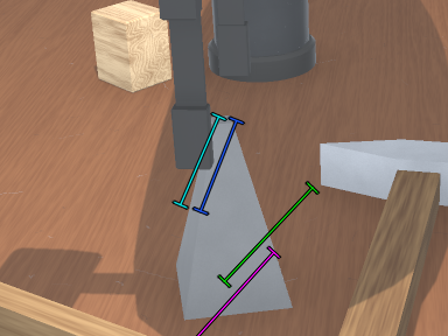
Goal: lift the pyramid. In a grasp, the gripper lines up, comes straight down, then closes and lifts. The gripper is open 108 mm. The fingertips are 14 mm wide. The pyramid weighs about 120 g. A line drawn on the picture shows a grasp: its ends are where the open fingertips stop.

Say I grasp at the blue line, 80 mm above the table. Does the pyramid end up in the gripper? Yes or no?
Yes
